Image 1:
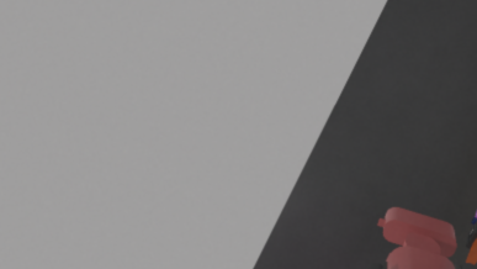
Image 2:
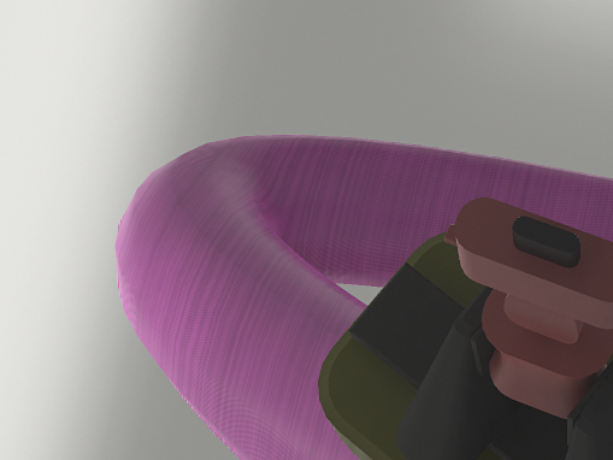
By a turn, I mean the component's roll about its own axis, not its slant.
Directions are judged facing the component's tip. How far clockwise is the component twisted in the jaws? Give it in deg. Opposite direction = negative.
-17.9
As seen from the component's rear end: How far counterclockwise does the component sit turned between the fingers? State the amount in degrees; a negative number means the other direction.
-17.9
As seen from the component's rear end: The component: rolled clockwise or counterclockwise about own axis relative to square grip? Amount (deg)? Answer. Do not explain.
17.9° clockwise
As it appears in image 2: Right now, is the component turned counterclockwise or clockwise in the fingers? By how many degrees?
17.9° counterclockwise
